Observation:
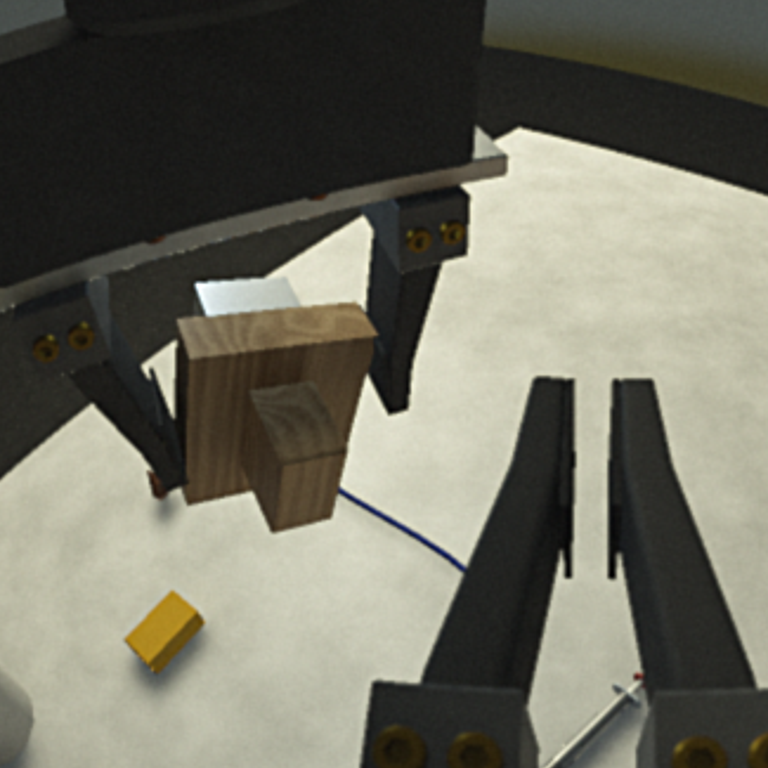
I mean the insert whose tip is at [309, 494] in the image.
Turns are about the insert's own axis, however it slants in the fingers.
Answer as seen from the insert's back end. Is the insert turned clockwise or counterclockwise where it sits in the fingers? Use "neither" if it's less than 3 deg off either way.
Counterclockwise
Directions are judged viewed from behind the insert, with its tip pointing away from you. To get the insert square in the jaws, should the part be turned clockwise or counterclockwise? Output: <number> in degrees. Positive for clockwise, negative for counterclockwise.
17
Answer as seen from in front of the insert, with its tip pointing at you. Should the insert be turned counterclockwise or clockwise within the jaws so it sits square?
Counterclockwise
